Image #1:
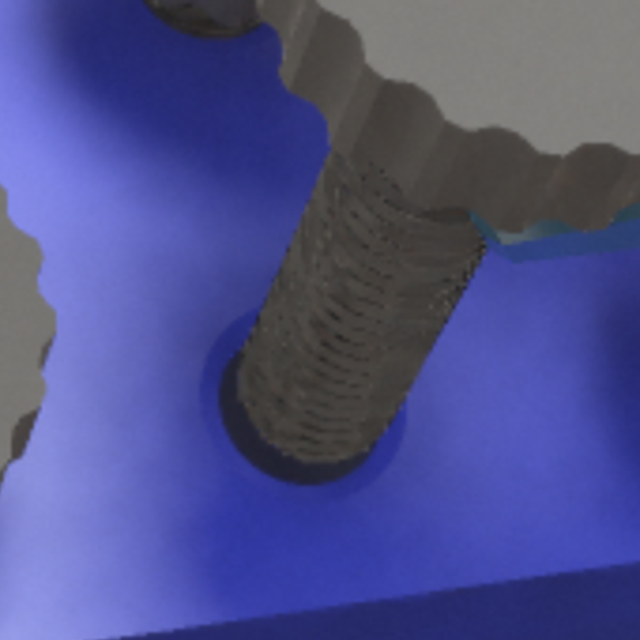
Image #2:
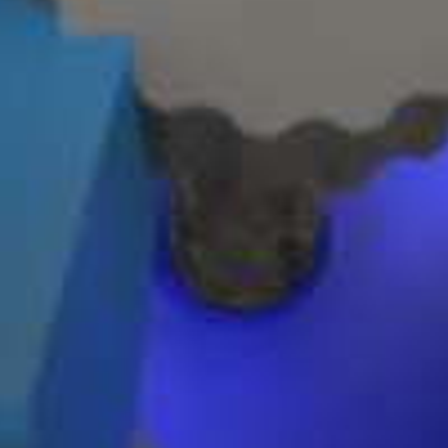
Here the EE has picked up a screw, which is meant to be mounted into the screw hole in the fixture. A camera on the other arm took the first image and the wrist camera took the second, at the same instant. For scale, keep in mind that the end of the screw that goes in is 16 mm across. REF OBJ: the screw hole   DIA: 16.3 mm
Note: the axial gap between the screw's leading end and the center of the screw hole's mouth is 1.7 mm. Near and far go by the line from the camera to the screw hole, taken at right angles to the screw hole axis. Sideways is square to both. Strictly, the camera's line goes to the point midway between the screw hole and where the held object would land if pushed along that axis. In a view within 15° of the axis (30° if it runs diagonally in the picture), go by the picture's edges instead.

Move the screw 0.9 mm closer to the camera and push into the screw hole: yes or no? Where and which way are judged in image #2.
No. That move goes the wrong way. Tilt the screw's rear end 2 deg left, pivoting on its tip. Shift the screw 0.9 mm farther from the camera. Then push it straight in.
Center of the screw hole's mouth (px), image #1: x=304, y=399
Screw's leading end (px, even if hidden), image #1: x=315, y=388
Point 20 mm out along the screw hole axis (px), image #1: x=352, y=314
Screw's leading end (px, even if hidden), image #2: x=238, y=237
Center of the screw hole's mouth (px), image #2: x=238, y=235
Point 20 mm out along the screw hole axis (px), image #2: x=240, y=169
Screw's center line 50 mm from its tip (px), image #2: x=264, y=47
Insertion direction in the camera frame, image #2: [-0.04, 0.53, 0.84]
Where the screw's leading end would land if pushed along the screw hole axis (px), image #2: x=238, y=242
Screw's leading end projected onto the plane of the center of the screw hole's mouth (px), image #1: x=311, y=395
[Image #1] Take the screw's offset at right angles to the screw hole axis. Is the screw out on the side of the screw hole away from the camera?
Yes
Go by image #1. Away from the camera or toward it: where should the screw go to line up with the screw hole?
Toward it
